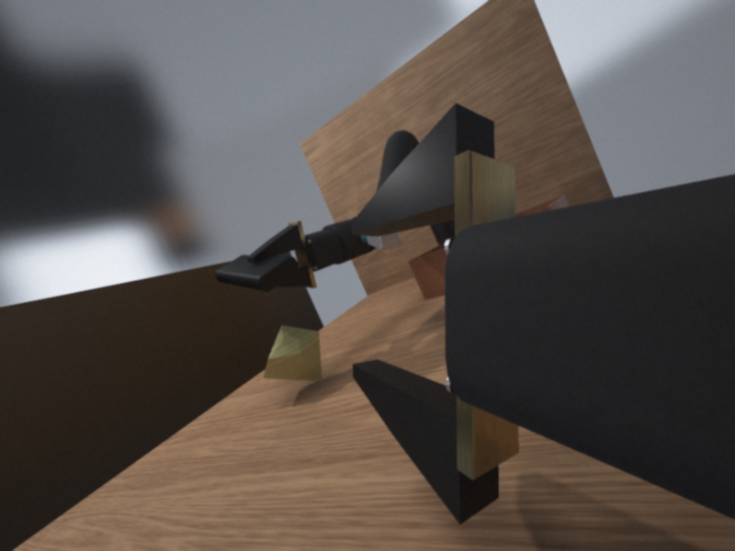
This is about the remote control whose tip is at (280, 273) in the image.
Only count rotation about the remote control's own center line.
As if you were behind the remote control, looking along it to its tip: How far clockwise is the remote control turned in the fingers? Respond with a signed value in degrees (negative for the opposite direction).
16
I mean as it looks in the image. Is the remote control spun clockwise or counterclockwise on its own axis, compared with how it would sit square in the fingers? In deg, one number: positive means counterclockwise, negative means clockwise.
16
